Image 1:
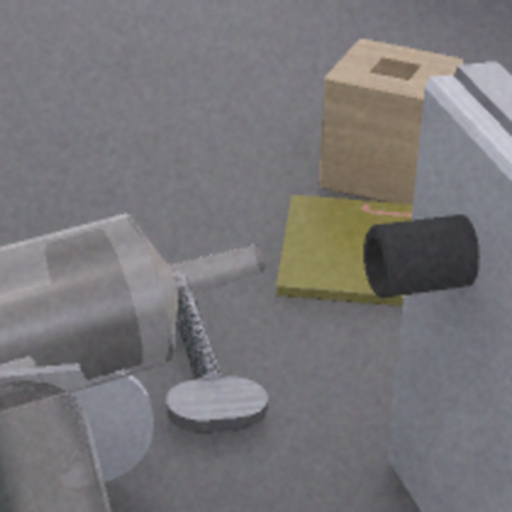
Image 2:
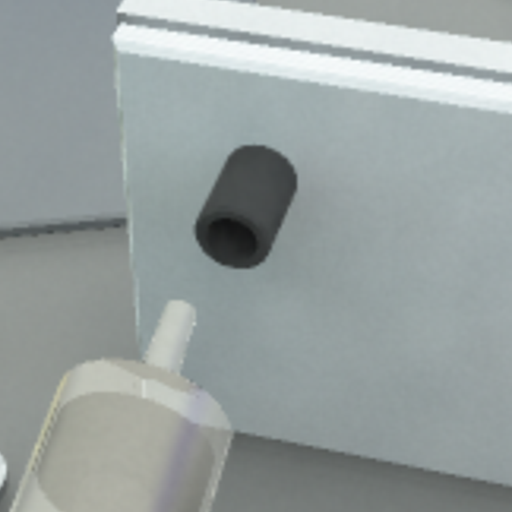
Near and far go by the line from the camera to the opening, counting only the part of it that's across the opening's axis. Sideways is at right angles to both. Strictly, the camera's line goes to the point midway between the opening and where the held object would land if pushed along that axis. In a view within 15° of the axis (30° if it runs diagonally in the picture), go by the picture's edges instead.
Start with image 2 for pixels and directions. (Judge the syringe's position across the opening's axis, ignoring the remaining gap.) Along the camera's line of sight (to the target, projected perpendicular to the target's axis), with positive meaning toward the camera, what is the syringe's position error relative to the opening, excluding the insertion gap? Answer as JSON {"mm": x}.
{"mm": 1}
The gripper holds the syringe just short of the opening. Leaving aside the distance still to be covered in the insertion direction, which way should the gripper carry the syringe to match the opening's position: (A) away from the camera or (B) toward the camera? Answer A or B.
A
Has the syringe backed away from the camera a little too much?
No
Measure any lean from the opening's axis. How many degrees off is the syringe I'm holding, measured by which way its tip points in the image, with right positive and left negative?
-5°
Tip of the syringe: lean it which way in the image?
Right
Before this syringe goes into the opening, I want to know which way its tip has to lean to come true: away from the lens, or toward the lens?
Away from the lens
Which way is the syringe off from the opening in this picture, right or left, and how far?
Left, 2 mm
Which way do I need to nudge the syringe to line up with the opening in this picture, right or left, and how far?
Right, 2 mm
